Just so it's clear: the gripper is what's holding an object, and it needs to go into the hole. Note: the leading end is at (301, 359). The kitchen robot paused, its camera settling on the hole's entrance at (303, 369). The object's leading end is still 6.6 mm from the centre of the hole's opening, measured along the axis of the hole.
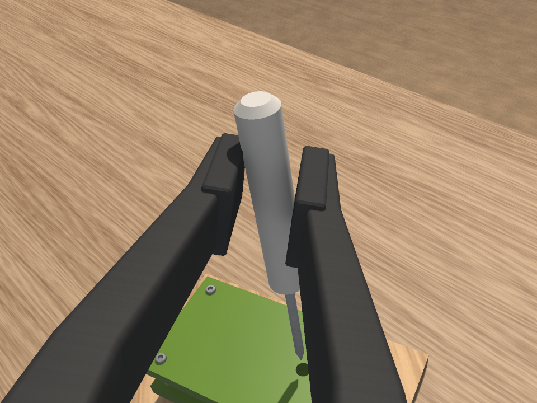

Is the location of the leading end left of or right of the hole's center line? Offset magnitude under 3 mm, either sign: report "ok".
ok
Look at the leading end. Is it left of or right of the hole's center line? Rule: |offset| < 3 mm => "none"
none
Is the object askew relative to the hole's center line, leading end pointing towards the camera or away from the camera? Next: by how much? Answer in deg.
Towards, 4 degrees
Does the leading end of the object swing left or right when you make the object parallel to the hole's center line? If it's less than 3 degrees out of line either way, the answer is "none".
none
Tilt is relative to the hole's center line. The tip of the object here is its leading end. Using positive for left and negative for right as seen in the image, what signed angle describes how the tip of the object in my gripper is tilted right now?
-2°
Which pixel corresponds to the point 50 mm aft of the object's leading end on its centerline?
(282, 253)
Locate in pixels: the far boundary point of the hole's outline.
(302, 362)
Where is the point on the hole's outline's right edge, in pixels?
(310, 368)
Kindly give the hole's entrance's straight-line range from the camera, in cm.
20.2 cm
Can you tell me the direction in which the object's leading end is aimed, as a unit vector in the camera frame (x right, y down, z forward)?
[0.14, 0.77, 0.62]
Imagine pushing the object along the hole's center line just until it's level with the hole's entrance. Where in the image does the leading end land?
(302, 369)
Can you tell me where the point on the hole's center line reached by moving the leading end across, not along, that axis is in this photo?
(301, 359)
